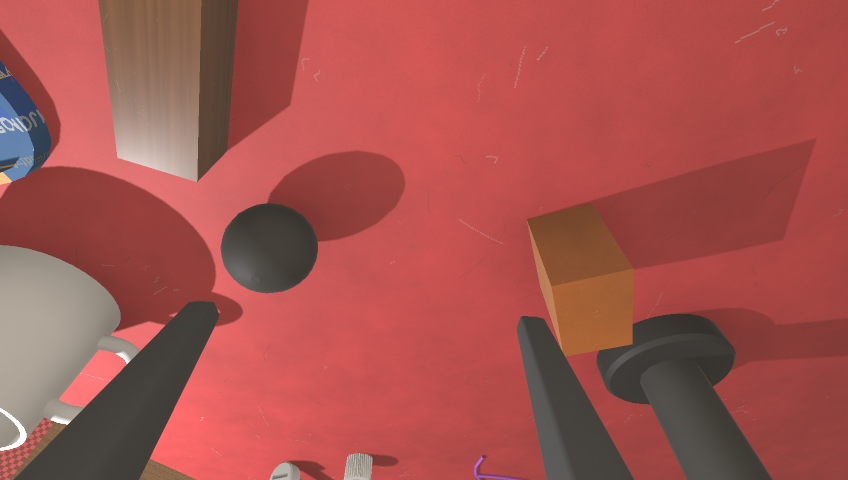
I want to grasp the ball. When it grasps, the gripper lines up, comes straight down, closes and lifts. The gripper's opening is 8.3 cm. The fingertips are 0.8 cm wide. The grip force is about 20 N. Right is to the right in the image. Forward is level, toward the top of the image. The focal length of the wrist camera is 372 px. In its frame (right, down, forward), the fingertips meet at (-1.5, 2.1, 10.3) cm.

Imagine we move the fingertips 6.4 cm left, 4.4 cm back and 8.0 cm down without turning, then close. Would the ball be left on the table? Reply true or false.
false

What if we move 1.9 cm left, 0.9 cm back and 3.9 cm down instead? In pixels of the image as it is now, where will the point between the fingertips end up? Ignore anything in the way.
(334, 250)

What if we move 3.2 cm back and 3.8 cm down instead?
(388, 294)

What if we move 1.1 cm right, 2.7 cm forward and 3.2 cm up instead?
(402, 358)

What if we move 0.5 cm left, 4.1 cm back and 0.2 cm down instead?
(367, 389)
